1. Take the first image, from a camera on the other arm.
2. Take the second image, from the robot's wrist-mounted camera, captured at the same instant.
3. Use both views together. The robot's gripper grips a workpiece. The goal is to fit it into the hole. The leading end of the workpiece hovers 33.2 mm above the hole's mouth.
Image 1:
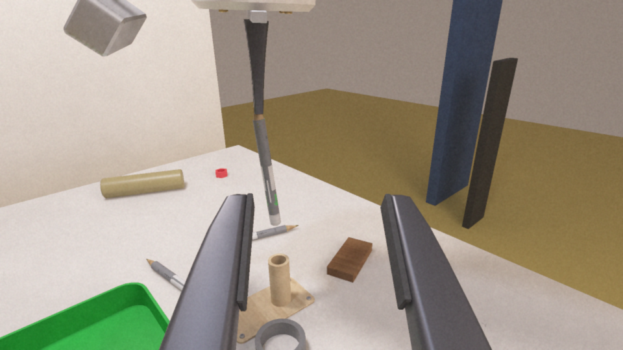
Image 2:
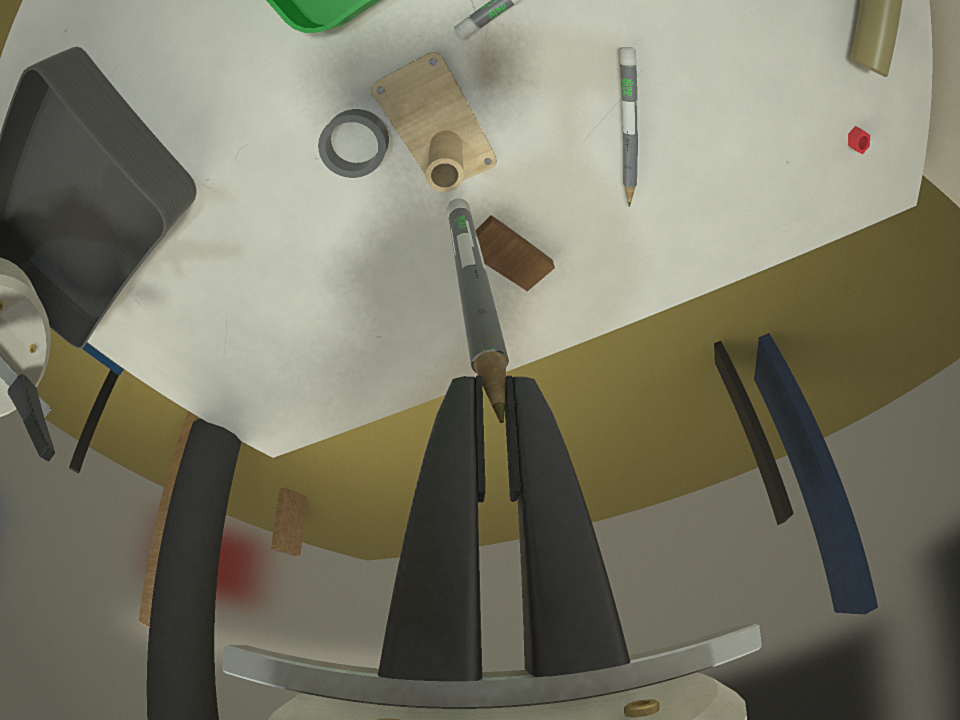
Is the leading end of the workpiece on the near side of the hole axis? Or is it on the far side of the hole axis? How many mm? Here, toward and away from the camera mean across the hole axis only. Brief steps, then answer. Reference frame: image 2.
Image 2: leading end at (458,207), hole at (444,175)
Image 1: leading end at (275,223), hole at (278,259)
Let g be the gap along the axis, d the offset away from image 2's camera, and s the offset to the right in image 2
s ≈ 6.1 mm
In image 2 it looks 13.5 mm out along the axis: 0.41 g + 0.91 d - 0.03 s = 13.5
In image 1 it looks 30.2 mm out along the axis: 0.8 g + 0.03 d + 0.6 s = 30.2
Solving: g = 33.2 mm, d = 0.1 mm
=> far side, 0.1 mm
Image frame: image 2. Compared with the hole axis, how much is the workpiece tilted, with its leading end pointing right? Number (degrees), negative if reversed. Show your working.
Leading end at (458,207)
50 mm back along its center line: (471,270)
If it were straight, that would be at (460,281)
The difference has a component of 10.7 px right
At about 3.1 px/mm, that's 10.7 / 3.1 = 3.5 mm
Its rear end leans asin(3.5 / 50) = 4° that way, so its leading end points left
=> -4
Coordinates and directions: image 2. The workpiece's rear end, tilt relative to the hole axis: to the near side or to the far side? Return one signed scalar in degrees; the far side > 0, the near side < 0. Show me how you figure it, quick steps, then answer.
Leading end at (458,207)
50 mm back along its center line: (471,270)
If it were straight, that would be at (460,281)
The difference has a component of 10.1 px to the near side
At about 2.41 px/mm, that's 10.1 / 2.41 = 4.2 mm
Its rear end leans asin(4.2 / 50) = 5° that way, so its leading end points to the far side
=> -5
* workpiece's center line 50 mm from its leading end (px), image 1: (266,169)
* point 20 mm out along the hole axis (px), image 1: (277,240)
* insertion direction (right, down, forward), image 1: [0.02, 0.91, 0.41]
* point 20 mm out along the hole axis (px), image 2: (444,193)
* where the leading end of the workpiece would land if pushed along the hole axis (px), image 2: (457,175)
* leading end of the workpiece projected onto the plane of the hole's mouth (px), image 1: (278,255)
